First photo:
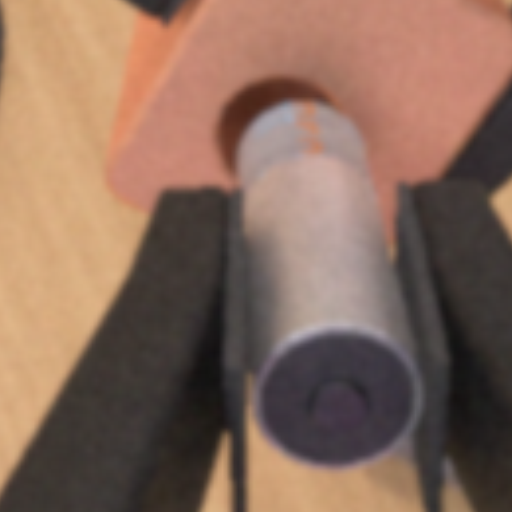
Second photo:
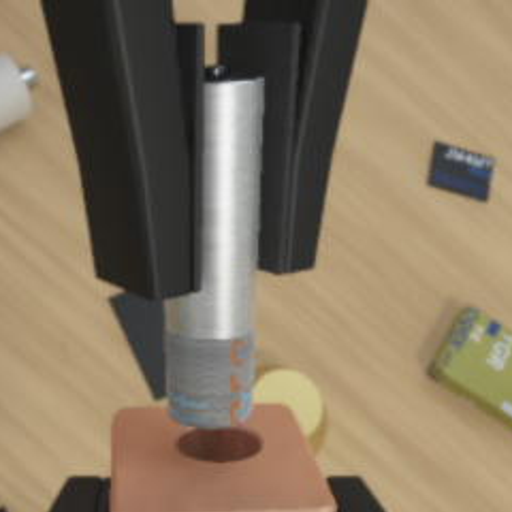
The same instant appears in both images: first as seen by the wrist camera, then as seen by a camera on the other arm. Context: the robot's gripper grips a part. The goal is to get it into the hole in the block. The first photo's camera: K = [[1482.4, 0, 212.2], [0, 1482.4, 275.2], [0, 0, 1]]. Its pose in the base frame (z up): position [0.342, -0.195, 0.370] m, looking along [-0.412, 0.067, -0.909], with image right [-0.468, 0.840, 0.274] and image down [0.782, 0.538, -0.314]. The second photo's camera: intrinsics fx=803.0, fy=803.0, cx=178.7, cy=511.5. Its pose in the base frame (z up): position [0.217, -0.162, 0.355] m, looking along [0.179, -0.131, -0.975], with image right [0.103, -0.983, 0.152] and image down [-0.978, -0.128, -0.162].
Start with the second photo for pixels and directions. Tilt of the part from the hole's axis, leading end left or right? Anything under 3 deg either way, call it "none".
none
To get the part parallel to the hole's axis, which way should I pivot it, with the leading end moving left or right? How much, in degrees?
Left, 1 deg
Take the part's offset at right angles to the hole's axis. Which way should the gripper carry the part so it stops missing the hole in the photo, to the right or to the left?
It should carry it to the right.
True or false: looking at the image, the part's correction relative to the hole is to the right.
True
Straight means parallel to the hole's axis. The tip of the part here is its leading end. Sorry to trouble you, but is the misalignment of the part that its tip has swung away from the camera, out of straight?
Yes
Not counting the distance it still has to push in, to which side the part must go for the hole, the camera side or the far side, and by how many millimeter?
To the far side, 1.4 mm.
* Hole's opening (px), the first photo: [281, 139]
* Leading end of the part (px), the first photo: [301, 160]
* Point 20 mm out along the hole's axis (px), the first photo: [284, 216]
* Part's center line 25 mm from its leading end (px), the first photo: [316, 262]
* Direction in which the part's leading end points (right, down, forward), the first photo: [-0.01, -0.46, 0.89]
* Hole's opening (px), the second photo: [218, 441]
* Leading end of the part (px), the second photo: [209, 411]
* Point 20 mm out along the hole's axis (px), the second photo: [221, 329]
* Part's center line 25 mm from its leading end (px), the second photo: [210, 262]
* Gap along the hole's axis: 6.2 mm
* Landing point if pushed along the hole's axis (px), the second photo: [209, 444]
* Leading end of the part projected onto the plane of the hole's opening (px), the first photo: [299, 139]
